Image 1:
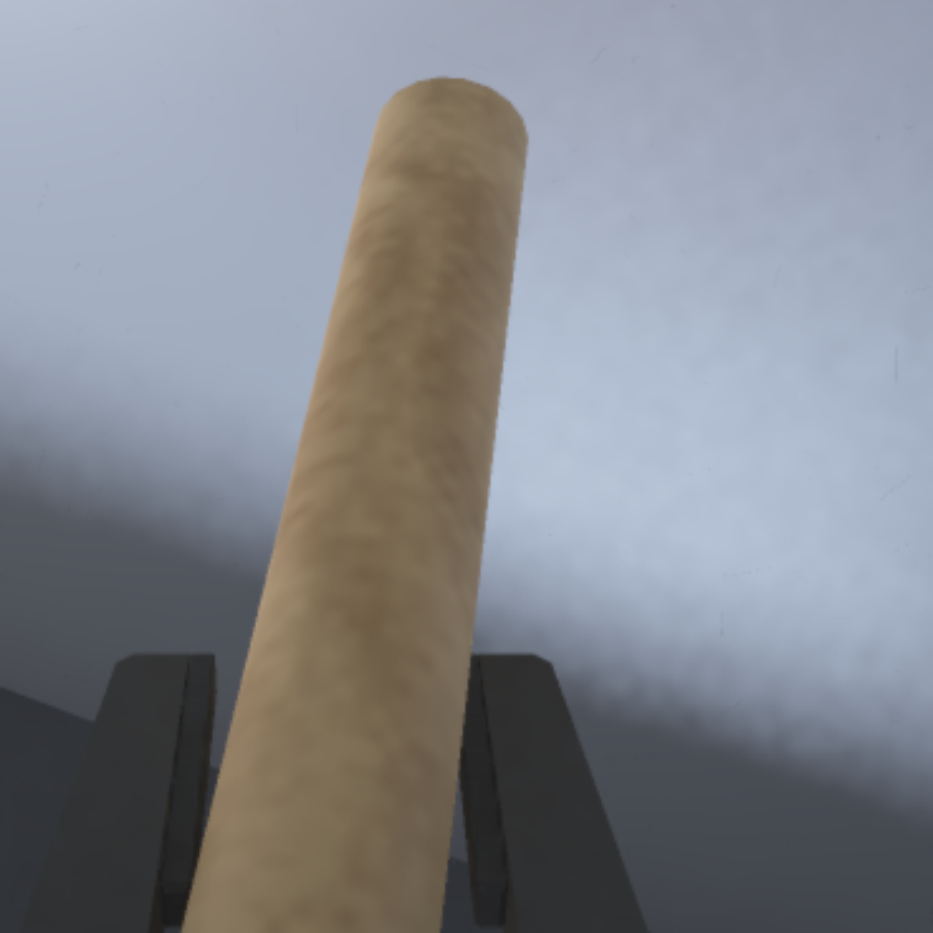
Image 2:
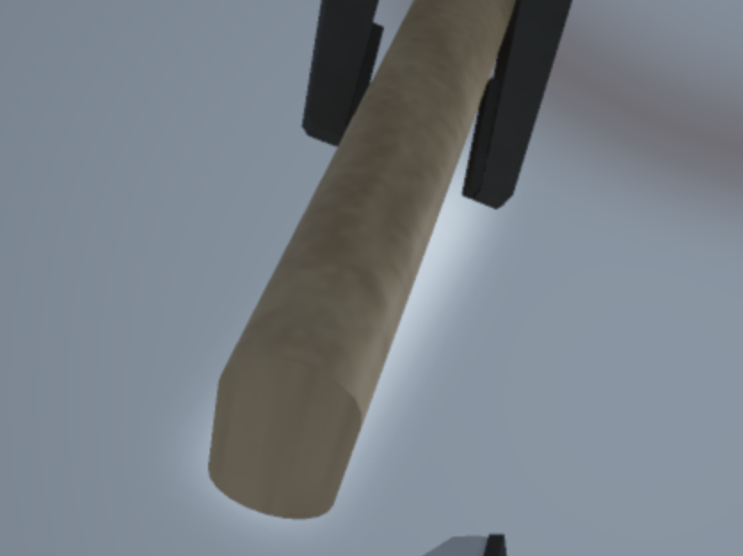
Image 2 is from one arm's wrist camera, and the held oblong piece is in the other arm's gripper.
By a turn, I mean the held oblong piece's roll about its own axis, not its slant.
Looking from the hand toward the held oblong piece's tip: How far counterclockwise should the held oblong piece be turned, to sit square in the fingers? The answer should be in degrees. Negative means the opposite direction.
8
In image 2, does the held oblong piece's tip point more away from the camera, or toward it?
toward
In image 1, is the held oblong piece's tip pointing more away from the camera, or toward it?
away
